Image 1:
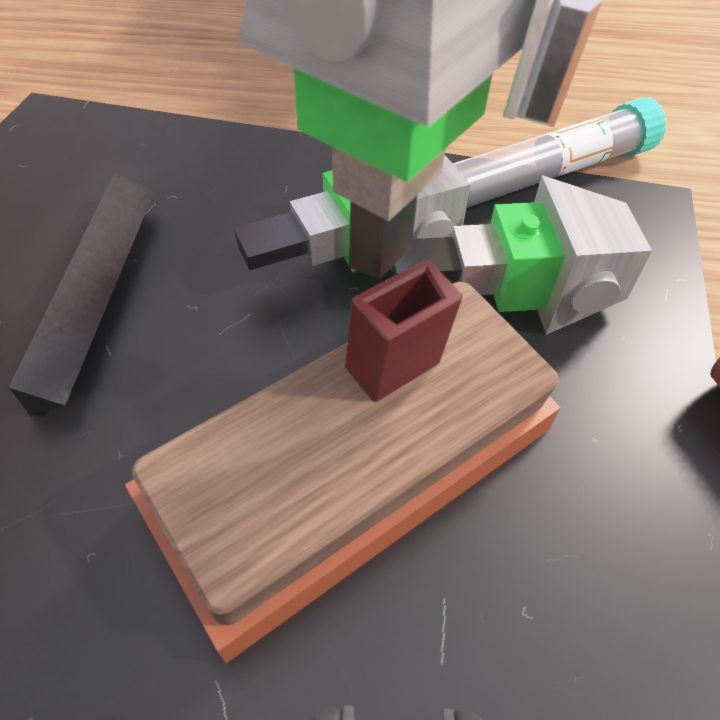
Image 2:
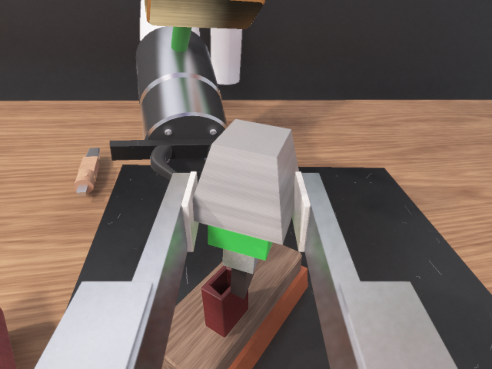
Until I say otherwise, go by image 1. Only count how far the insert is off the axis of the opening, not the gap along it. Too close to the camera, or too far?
Too far.
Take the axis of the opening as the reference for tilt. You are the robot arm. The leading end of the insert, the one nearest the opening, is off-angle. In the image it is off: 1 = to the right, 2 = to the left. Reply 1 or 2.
1
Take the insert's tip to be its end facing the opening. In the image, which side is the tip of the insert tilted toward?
Right
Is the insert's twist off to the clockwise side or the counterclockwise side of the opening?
counterclockwise
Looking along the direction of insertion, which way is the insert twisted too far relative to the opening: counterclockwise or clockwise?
counterclockwise
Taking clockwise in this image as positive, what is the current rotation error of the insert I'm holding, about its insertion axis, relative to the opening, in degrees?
-17°
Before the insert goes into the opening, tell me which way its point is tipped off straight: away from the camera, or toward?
Toward
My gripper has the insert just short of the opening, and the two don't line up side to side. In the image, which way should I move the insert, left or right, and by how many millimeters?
Right, 7 mm
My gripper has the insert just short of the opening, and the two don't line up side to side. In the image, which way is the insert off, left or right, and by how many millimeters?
Left, 7 mm
